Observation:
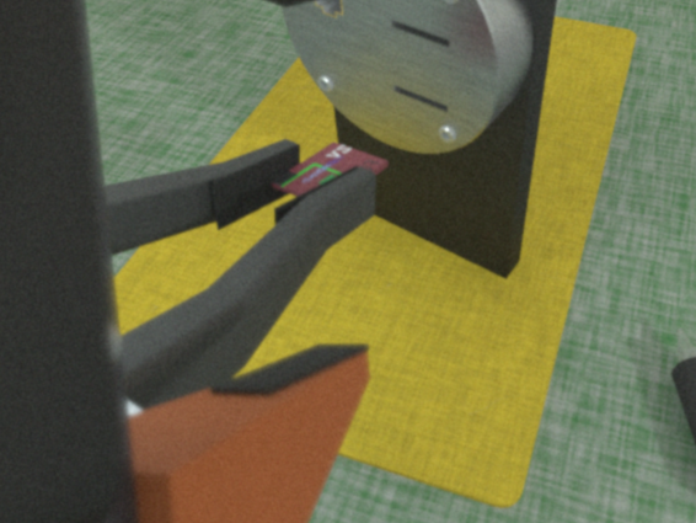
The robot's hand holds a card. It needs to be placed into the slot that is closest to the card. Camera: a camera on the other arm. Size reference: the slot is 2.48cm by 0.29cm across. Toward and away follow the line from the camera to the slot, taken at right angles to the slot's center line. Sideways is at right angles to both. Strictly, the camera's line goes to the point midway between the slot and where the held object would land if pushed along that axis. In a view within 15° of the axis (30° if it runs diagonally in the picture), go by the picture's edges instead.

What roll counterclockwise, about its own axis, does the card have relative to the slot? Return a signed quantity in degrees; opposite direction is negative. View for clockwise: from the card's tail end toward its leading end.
6
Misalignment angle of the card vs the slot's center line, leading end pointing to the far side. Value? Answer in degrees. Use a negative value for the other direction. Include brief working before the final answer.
If it were straight, the card would be seen about 55° from end-on
It's seen about 48° from end-on
Its tail end leans 55 - 48 = 7° to the near side, so its leading end points to the far side
=> 7
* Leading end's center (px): [360, 153]
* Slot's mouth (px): [420, 98]
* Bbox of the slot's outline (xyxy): [394, 84, 447, 112]
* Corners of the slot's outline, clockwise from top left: [394, 84], [447, 106], [447, 112], [394, 91]
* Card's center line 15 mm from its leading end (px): [333, 172]
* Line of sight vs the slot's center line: 48°
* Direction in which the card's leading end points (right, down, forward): [0.54, -0.49, 0.69]
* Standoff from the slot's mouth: 38.4 mm
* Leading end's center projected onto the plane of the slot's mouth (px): [420, 98]
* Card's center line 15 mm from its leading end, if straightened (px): [334, 177]
